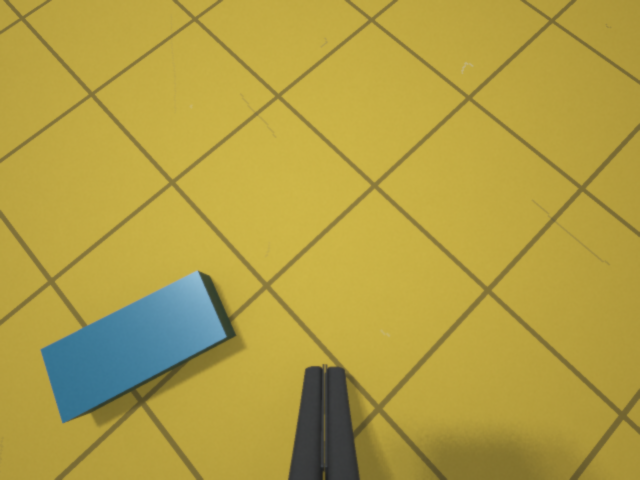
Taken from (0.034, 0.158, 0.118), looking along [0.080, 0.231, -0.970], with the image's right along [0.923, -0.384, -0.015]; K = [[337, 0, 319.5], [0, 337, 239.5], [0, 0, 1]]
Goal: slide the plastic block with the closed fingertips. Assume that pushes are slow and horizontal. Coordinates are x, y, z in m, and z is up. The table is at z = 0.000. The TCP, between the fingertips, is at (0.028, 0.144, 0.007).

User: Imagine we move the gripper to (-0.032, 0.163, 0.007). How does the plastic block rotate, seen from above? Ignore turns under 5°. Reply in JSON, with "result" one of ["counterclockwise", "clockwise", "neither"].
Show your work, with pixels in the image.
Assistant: The push goes from (324, 374) to (119, 392).
In the image, it goes mostly left.
The center of mass is at (143, 342).
The push's line passes below the center of mass.
Pushing left, below the center of mass, turns it clockwise.
Answer: {"result": "clockwise"}
